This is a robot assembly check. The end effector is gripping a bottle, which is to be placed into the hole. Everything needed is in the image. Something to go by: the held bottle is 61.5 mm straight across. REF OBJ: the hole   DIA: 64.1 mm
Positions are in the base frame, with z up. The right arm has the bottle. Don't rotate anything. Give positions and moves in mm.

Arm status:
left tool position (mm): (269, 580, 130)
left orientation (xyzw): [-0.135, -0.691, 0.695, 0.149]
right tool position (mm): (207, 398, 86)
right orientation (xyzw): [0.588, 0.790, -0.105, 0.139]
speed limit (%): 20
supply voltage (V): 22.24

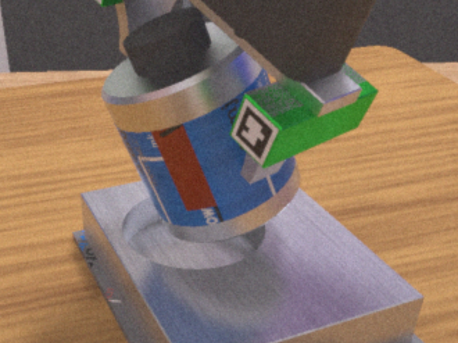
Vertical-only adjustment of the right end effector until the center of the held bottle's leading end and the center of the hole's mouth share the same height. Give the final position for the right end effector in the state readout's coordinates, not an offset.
(207, 398, 69)
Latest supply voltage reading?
22.24 V
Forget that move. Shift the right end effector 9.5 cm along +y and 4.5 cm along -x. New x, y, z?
(162, 493, 86)
